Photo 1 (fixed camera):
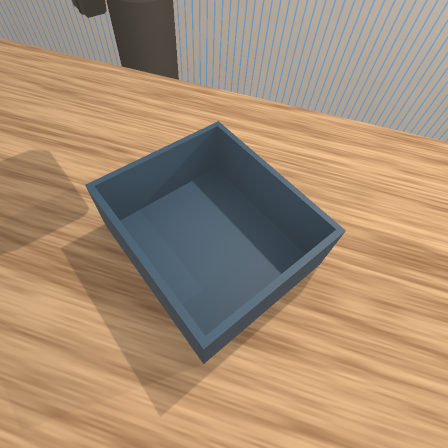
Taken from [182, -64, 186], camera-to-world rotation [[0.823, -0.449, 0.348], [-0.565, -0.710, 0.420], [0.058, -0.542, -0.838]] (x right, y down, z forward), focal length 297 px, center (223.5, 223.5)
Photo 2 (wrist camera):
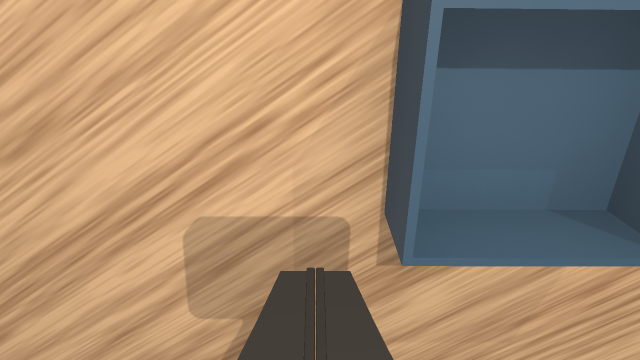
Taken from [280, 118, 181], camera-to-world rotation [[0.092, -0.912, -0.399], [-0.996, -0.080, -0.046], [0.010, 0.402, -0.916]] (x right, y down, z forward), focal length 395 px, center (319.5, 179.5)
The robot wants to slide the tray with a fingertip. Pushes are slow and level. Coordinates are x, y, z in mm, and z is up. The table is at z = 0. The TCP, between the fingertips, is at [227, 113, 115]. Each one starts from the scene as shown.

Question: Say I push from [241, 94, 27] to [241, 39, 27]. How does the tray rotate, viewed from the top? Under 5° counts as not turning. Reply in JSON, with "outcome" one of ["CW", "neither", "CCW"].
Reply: {"outcome": "neither"}

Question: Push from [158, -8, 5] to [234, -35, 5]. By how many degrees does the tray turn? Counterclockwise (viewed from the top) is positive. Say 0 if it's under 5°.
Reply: 28

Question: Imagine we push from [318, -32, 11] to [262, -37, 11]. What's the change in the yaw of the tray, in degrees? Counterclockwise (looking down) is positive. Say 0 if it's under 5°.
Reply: -21

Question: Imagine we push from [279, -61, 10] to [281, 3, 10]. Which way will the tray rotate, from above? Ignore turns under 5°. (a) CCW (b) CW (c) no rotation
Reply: a

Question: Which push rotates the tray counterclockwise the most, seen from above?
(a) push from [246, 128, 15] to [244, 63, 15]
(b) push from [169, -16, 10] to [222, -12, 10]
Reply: (b)

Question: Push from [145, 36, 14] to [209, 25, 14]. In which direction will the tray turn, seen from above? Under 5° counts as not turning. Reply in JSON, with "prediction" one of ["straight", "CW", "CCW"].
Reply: {"prediction": "straight"}
